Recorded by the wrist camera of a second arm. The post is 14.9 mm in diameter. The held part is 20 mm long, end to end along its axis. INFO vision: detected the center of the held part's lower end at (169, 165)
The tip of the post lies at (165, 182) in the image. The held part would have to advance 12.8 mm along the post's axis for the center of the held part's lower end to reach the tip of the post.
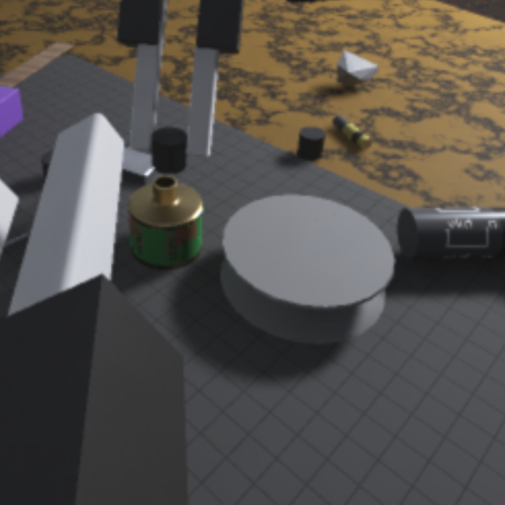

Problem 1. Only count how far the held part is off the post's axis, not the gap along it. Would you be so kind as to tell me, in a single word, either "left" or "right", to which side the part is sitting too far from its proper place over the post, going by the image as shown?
right
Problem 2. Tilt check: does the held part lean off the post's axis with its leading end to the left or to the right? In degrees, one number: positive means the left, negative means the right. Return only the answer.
1
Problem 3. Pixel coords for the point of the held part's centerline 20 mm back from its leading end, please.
(169, 136)
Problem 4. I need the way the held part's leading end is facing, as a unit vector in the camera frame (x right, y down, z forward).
[-0.01, 0.85, 0.52]
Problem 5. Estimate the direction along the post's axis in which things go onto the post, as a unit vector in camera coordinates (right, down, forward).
[0.01, 0.86, 0.52]
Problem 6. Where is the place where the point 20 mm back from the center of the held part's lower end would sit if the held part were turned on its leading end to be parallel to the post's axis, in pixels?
(168, 136)
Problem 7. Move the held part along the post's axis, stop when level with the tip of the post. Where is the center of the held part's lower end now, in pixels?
(169, 183)
